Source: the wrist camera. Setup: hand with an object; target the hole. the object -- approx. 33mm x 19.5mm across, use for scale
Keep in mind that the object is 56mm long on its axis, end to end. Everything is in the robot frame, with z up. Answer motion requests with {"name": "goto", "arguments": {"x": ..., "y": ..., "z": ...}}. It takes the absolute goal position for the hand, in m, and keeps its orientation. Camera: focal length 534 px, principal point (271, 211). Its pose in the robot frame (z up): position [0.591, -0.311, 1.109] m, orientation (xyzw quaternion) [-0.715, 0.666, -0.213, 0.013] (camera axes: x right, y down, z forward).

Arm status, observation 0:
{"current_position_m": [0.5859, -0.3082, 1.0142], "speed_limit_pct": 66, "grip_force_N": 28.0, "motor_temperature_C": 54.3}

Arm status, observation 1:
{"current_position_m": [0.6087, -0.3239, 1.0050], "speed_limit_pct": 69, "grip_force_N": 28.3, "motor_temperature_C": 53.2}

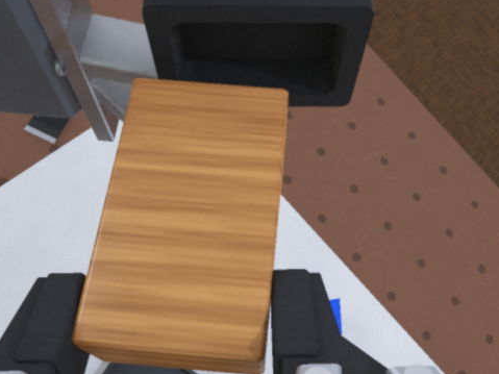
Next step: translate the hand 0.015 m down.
{"name": "goto", "arguments": {"x": 0.6087, "y": -0.3239, "z": 0.9900}}

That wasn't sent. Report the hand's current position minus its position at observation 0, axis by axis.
[0.0228, -0.0157, -0.0092]
